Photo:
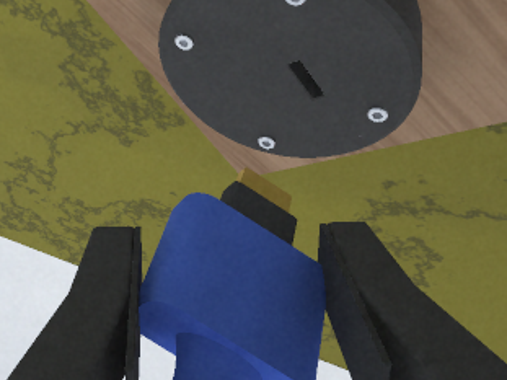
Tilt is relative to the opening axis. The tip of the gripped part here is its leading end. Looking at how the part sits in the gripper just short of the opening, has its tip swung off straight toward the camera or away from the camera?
Its tip has swung 4° away from the camera.

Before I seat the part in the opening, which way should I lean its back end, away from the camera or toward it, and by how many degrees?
Away from the camera, by 4 degrees.

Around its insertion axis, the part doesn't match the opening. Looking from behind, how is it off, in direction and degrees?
Counter-clockwise by 25°

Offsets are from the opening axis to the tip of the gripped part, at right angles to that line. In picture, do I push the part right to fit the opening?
Yes

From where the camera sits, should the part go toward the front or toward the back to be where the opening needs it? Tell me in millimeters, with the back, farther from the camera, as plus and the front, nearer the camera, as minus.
+4.9 mm

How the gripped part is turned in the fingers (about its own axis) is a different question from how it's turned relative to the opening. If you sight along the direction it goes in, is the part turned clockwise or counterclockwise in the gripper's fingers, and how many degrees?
Clockwise, 28 degrees

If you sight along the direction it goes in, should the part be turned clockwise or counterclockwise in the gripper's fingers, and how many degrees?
Counterclockwise, 28 degrees
